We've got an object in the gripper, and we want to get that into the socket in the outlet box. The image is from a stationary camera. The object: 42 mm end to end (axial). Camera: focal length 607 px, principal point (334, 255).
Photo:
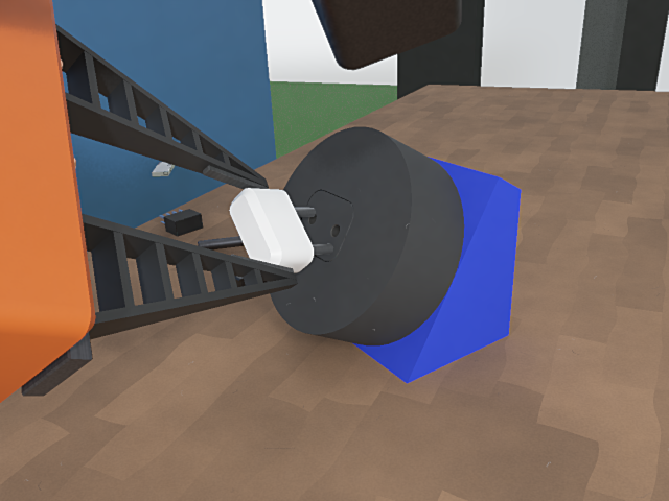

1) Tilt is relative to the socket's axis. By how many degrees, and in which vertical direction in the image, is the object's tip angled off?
13° up
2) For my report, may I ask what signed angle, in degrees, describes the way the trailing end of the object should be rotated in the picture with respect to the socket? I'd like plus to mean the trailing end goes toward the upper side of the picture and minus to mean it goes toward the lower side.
+13°
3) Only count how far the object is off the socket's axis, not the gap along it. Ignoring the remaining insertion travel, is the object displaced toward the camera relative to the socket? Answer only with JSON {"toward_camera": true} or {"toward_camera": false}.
{"toward_camera": true}
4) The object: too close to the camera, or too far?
Too close
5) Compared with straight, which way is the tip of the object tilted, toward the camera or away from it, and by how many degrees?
Away from the camera, 14°
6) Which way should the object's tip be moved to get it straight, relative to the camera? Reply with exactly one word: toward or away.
toward
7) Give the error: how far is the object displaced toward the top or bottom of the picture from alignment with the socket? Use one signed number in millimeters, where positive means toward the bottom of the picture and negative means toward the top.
+3 mm
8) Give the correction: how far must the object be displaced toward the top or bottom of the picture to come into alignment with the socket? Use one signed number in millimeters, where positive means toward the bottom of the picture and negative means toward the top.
-3 mm
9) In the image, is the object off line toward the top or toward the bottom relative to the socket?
Toward the bottom
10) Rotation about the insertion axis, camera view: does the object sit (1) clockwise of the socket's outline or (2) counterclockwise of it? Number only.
1
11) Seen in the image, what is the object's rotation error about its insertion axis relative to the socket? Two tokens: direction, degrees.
clockwise 39
